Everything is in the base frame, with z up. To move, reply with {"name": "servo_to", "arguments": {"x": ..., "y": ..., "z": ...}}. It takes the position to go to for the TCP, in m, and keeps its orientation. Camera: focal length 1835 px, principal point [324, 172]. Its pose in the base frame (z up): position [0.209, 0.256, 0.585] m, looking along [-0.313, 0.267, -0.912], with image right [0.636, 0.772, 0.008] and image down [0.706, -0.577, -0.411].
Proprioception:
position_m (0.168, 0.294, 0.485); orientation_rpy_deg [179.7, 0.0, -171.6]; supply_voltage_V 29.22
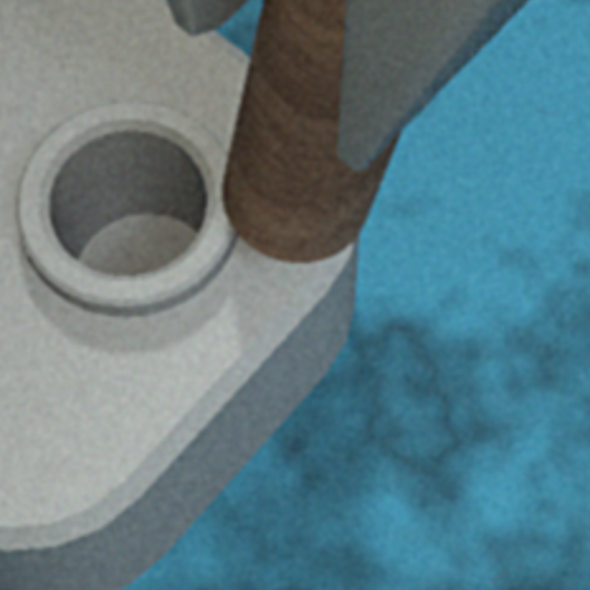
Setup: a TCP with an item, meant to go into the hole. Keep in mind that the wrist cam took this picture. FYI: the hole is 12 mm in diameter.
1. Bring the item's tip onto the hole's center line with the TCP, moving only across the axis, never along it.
{"name": "servo_to", "arguments": {"x": 0.160, "y": 0.284, "z": 0.485}}
